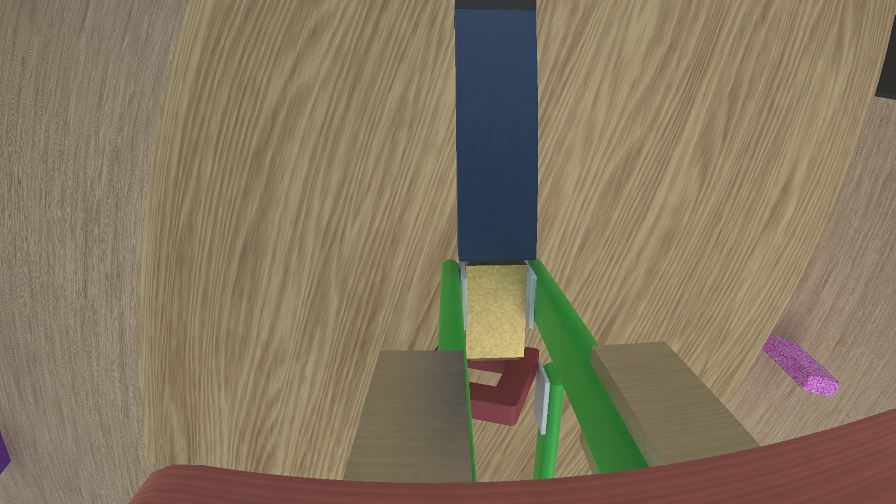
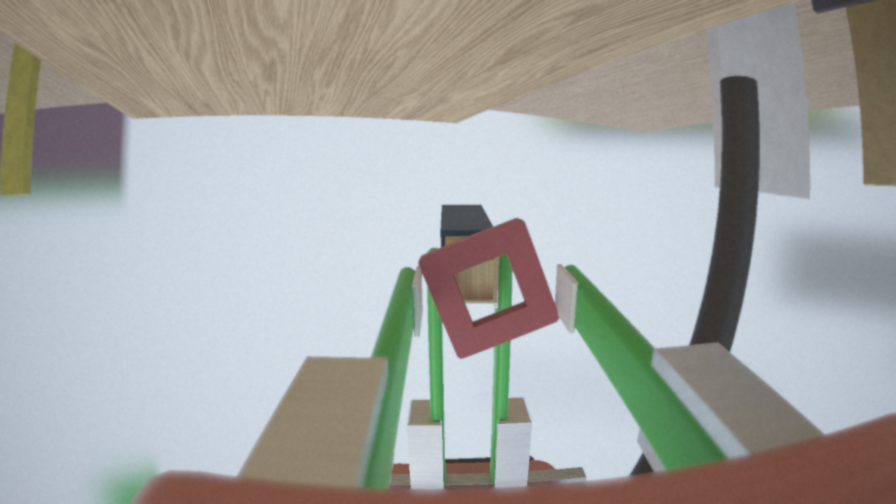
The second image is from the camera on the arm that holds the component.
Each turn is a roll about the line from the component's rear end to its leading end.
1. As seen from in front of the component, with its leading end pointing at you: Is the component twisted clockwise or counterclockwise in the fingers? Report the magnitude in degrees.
clockwise, 21°

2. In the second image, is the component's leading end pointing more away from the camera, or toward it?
away

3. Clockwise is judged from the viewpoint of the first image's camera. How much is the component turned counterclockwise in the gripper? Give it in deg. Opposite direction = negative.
-21

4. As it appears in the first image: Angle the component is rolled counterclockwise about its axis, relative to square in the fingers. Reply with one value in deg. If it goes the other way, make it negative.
-21
